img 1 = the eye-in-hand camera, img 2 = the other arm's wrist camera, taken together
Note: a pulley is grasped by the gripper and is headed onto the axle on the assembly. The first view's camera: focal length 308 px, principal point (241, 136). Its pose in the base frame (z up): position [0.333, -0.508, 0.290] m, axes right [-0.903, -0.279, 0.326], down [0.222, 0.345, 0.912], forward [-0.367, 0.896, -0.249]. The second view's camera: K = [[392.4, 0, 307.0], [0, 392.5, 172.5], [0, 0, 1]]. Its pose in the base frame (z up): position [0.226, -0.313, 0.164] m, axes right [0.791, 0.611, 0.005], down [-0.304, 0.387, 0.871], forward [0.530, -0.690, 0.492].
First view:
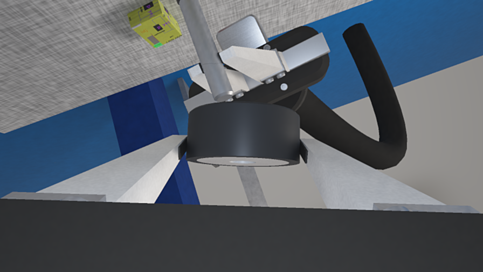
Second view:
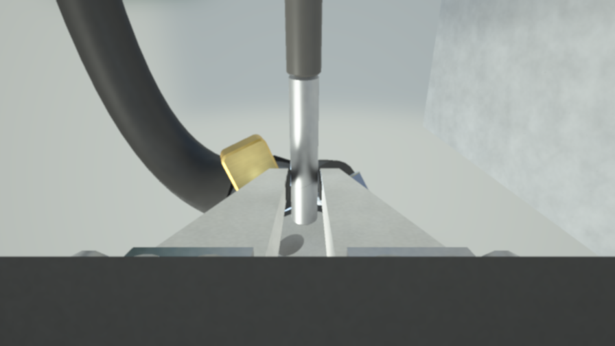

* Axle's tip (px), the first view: (224, 98)
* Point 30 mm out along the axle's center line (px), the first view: (250, 167)
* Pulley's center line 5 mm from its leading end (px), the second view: (295, 254)
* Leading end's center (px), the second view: (290, 244)
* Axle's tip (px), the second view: (304, 219)
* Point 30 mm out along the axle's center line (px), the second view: (304, 287)
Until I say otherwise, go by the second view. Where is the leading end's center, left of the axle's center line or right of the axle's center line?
Left
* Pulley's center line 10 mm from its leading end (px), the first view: (243, 141)
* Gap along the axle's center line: 10.4 mm
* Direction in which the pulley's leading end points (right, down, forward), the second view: [-0.37, -0.79, -0.49]
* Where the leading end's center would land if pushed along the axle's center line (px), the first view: (235, 93)
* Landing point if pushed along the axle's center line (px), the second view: (289, 219)
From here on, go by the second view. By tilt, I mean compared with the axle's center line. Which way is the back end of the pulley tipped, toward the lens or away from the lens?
Away from the lens
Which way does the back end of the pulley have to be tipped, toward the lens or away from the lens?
Toward the lens
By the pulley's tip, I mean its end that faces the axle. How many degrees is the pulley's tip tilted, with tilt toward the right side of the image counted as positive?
-22°
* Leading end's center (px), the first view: (244, 116)
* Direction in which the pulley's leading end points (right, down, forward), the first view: [0.03, -0.98, 0.17]
